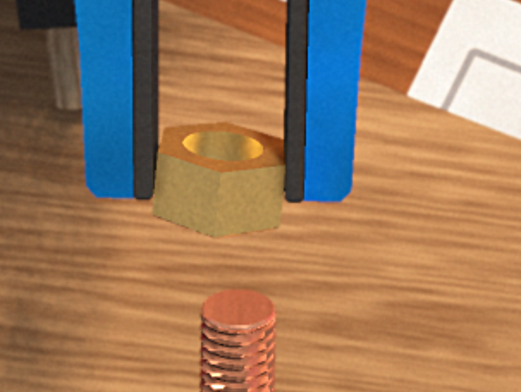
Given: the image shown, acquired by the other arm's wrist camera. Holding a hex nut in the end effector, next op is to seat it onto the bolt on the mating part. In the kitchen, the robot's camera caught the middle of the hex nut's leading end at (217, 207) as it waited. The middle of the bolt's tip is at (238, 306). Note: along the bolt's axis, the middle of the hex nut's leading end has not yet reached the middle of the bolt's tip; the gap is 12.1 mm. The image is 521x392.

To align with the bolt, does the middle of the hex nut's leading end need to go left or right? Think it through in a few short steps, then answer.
Leading end at (217, 207), bolt at (238, 306)
Gap along the axis ≈ 12.1 mm
Pushed straight on, it lands at (216, 295)
Its miss has a component of 22.5 px left
Scale that way ≈ 7.69 px/mm
Offset = 22.5 / 7.69 = 2.9 mm
So: right
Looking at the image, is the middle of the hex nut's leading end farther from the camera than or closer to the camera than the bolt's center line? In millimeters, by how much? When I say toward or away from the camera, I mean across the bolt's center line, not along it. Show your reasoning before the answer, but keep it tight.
Leading end at (217, 207), bolt at (238, 306)
Gap along the axis ≈ 12.1 mm
Pushed straight on, it lands at (216, 295)
Its miss has a component of 11.3 px farther from the camera
Scale that way ≈ 3.88 px/mm
Offset = 11.3 / 3.88 = 2.9 mm
So: farther, 2.9 mm
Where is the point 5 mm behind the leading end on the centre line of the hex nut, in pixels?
(220, 171)
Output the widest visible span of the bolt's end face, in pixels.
74 px
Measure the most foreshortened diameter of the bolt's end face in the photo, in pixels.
38 px
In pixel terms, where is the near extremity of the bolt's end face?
(238, 326)
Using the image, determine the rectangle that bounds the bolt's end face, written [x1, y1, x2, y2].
[201, 288, 275, 326]
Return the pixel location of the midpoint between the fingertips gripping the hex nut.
(219, 189)
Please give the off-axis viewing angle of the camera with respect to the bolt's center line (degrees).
61°
